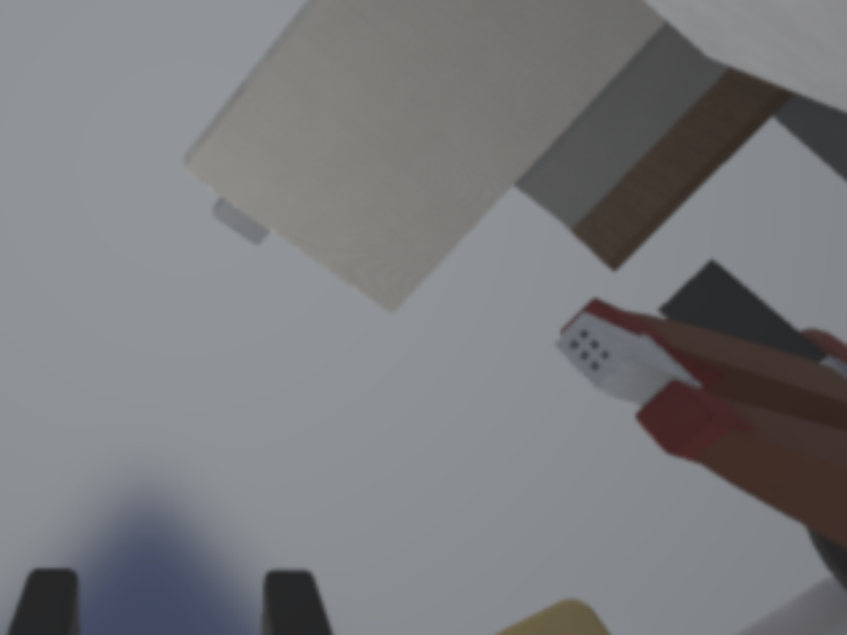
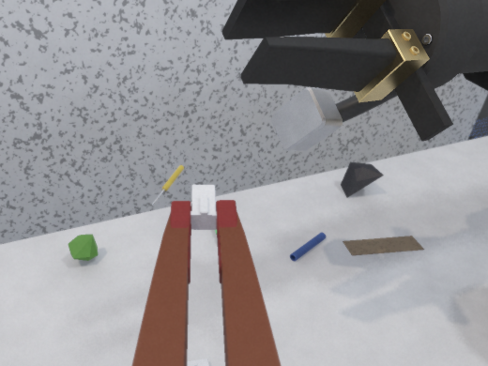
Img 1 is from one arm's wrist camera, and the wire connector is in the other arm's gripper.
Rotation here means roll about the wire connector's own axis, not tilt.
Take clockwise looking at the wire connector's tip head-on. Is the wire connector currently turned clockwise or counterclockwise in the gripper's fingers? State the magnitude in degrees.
counterclockwise, 2 degrees
